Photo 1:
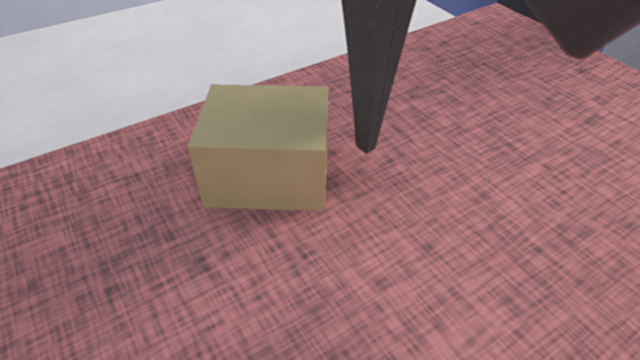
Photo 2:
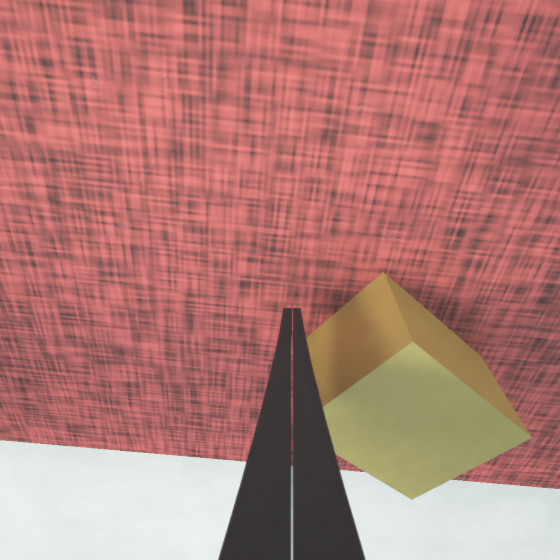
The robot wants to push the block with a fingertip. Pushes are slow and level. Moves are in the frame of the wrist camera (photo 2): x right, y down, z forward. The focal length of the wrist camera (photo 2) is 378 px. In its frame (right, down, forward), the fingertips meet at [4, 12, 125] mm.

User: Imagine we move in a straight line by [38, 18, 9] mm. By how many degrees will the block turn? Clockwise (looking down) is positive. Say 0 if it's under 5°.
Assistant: 11

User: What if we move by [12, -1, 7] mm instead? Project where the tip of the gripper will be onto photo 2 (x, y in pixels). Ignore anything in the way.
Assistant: [325, 312]

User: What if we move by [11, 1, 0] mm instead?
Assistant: [325, 317]
